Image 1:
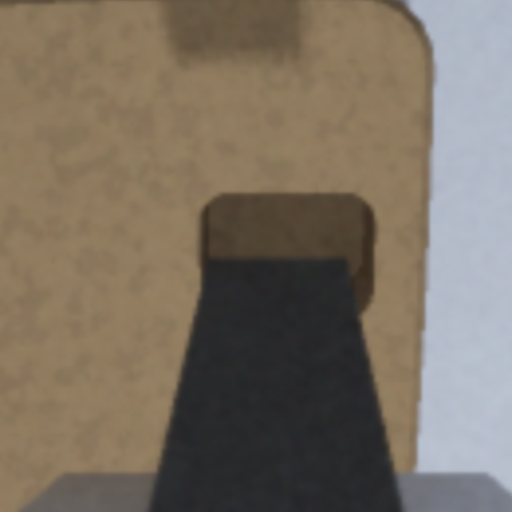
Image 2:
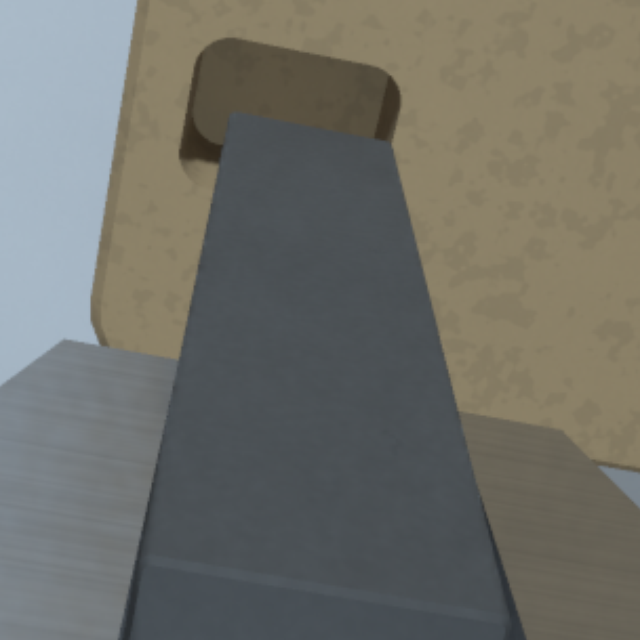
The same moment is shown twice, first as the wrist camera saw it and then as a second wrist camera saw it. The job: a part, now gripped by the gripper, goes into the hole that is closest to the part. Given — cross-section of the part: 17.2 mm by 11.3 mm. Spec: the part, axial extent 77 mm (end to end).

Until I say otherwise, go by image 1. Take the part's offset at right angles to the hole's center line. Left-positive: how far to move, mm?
-1 mm
